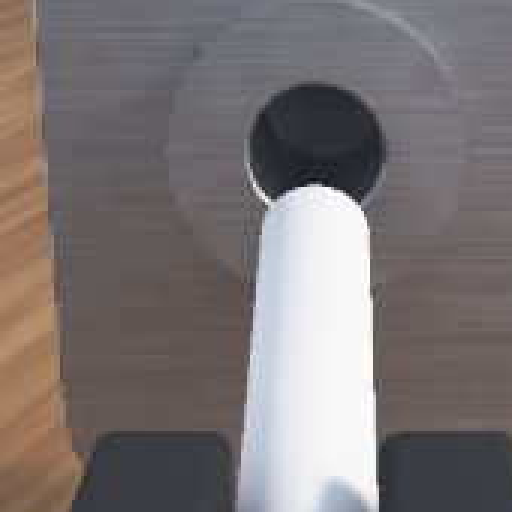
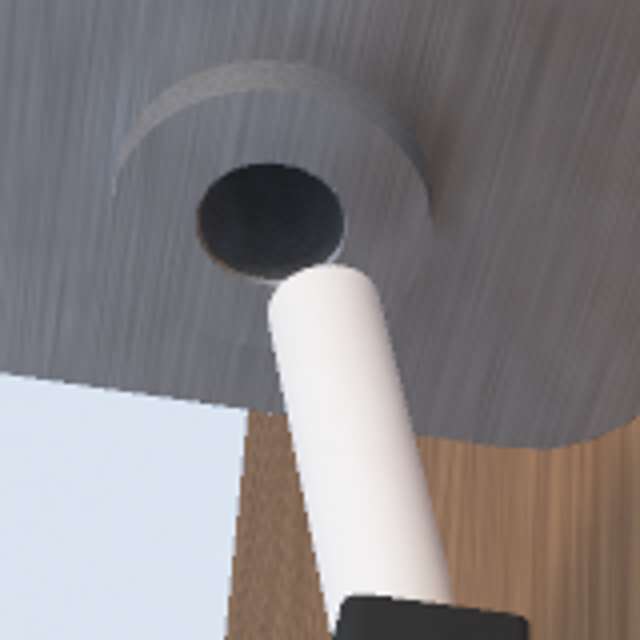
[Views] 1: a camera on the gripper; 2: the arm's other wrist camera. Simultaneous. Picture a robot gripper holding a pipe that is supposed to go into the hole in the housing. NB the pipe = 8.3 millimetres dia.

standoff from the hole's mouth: 9.0 mm
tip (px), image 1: (315, 235)
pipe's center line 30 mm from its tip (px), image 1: (309, 445)
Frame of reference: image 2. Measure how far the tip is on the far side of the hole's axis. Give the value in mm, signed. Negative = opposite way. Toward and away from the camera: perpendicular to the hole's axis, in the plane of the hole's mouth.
+0.4
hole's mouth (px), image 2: (271, 225)
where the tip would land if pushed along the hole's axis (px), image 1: (318, 205)
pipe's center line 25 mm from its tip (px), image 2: (379, 555)
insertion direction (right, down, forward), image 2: [0.00, -0.73, 0.68]
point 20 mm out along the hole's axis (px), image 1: (309, 219)
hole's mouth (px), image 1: (316, 154)
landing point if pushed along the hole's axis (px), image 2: (326, 233)
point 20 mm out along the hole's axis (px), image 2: (260, 402)
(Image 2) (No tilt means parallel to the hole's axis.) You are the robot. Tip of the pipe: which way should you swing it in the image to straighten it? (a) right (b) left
a
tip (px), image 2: (323, 308)
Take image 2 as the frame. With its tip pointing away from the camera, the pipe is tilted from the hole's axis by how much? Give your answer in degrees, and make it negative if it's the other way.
-0.7
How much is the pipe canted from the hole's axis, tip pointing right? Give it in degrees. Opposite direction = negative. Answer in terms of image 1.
-0.6
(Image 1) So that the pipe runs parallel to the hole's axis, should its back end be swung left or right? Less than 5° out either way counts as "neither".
neither
